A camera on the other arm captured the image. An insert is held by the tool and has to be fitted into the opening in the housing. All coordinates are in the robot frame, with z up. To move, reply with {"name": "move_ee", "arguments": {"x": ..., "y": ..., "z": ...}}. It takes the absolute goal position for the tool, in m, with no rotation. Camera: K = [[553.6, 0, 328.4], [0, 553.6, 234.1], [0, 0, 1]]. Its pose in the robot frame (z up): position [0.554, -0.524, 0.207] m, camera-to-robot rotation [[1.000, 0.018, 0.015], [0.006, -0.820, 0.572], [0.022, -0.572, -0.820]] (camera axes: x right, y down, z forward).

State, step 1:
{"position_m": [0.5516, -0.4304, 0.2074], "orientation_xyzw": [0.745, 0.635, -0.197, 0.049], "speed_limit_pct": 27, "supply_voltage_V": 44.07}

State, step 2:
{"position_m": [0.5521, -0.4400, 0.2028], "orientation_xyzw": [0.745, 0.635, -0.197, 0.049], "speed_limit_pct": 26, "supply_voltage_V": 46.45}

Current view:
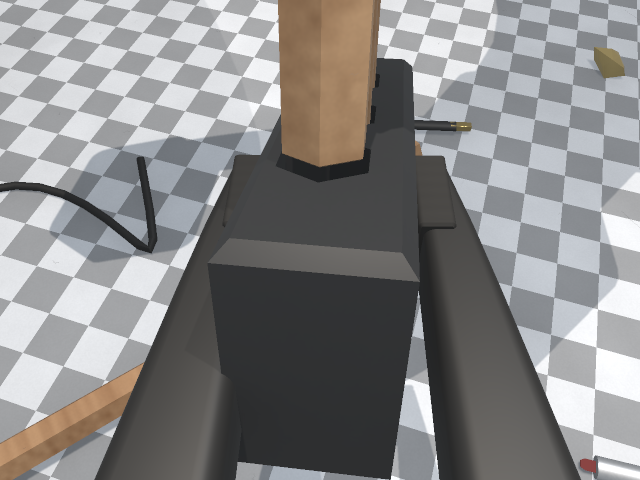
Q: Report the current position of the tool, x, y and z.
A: [0.5521, -0.4400, 0.2028]
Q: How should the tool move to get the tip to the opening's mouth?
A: {"name": "move_ee", "arguments": {"x": 0.5521, "y": -0.4406, "z": 0.2012}}
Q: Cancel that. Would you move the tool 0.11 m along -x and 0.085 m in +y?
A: {"name": "move_ee", "arguments": {"x": 0.4421, "y": -0.3550, "z": 0.2028}}
